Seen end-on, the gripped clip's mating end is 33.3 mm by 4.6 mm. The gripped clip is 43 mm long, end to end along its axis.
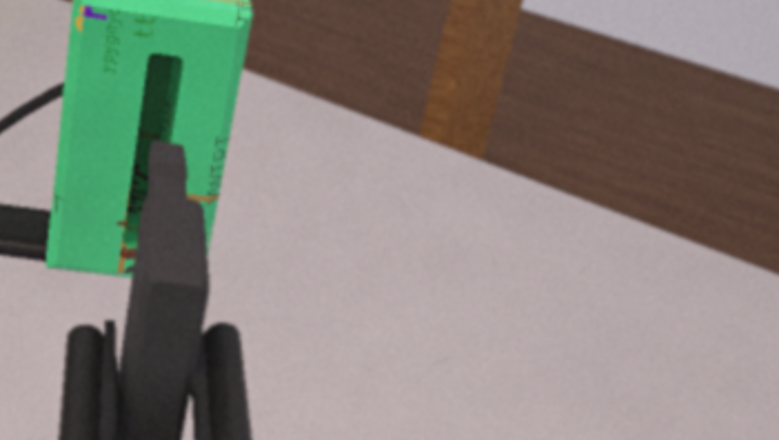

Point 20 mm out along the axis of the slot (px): (153, 212)
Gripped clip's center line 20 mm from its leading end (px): (154, 310)
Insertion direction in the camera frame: [-0.05, -0.57, 0.82]

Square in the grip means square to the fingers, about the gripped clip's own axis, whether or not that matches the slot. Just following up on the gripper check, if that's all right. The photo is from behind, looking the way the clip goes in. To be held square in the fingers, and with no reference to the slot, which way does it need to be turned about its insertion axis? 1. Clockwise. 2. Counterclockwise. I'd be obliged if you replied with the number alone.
2

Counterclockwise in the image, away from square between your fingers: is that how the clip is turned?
No

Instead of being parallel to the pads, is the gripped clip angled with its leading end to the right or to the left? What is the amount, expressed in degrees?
0°
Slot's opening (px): (151, 155)
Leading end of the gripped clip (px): (153, 237)

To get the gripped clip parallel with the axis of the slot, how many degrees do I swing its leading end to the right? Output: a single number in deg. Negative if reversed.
0

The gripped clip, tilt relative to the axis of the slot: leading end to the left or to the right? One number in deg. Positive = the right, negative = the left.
0
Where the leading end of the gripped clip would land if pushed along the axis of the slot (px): (151, 154)
